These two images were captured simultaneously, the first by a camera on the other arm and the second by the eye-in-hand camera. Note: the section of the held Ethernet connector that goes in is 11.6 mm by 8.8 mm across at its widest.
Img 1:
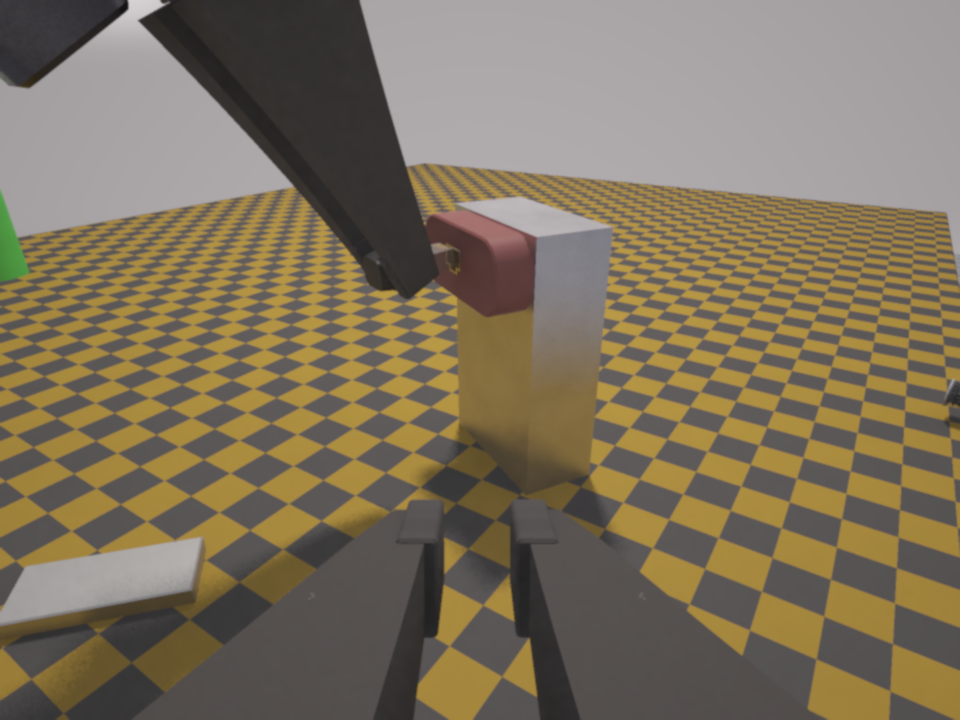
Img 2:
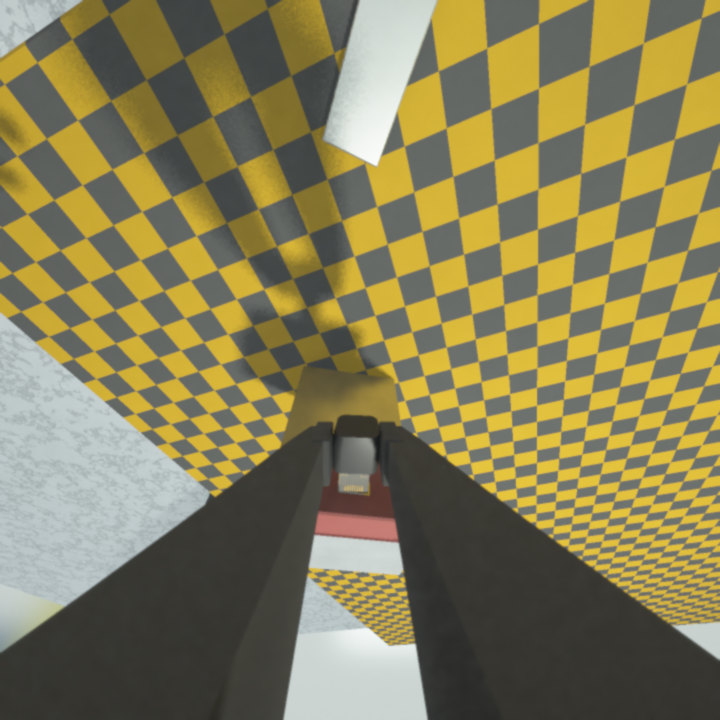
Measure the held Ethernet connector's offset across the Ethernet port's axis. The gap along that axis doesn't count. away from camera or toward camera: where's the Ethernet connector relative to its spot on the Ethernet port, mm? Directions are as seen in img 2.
toward camera, 2.2 mm
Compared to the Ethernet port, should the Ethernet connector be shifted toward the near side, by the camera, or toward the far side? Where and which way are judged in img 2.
Toward the far side, 2.2 mm.
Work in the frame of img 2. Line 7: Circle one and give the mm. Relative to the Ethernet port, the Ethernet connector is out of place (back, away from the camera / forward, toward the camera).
Forward, toward the camera, 2.2 mm
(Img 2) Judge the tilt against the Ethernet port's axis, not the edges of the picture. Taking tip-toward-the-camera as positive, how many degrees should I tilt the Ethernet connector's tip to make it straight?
-3 degrees
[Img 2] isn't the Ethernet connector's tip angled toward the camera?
yes
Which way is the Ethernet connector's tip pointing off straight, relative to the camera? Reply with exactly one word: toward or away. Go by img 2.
toward
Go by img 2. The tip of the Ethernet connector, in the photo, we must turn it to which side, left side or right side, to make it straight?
left
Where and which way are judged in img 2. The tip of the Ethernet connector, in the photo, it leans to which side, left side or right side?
right
